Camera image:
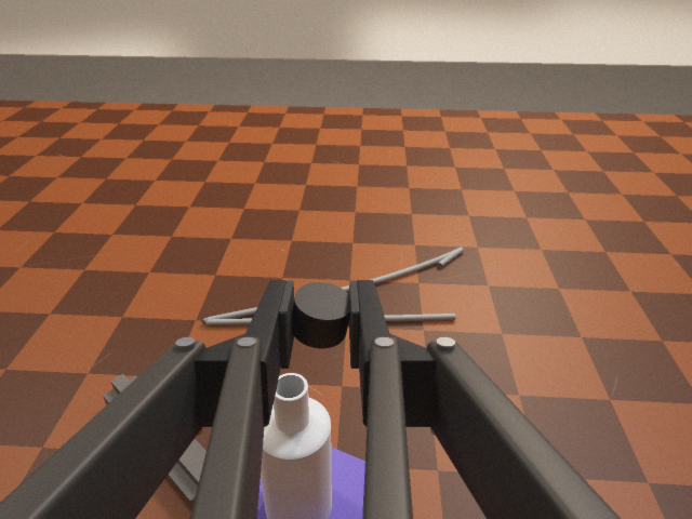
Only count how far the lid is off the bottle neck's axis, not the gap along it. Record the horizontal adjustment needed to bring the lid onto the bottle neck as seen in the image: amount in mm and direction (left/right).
10.9 mm left
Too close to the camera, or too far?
Too close.
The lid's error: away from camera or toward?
Toward the camera.
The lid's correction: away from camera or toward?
Away from the camera.
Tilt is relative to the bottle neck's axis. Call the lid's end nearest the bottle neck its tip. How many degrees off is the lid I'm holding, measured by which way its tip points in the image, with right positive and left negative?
-8.7°
